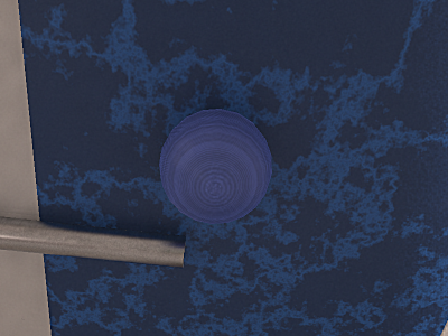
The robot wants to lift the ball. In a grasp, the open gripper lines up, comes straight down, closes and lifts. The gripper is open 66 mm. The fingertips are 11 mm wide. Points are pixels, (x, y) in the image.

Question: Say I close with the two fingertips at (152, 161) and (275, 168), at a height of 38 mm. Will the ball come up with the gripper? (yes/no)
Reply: yes
